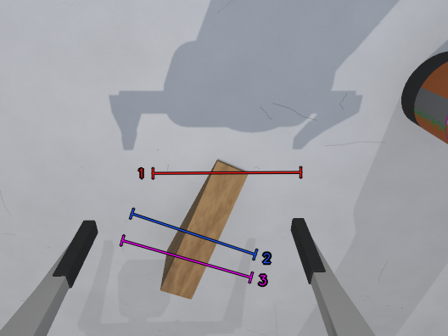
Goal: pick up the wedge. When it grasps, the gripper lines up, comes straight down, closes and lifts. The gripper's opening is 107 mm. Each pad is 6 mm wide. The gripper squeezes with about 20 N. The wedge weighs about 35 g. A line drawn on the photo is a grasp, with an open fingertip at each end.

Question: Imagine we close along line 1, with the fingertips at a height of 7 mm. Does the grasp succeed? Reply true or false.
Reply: false
